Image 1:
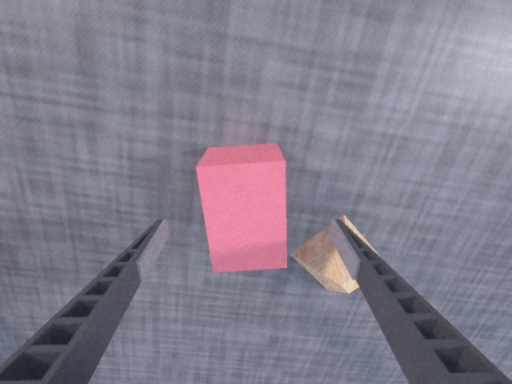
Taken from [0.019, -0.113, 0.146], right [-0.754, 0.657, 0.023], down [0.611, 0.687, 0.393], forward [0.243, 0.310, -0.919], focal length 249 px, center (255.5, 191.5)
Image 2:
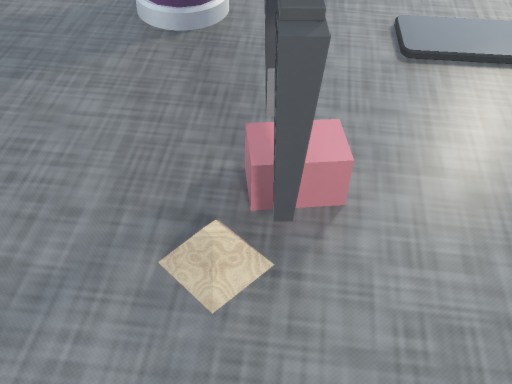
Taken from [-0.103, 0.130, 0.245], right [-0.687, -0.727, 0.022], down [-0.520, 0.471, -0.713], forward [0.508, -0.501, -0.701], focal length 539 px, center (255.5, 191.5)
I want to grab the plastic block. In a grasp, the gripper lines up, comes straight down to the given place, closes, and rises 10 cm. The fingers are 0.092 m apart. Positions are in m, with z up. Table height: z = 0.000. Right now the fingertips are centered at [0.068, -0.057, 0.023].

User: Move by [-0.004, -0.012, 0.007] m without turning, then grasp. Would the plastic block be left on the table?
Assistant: No.

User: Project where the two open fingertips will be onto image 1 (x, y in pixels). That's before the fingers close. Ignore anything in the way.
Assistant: [151, 214] and [327, 214]
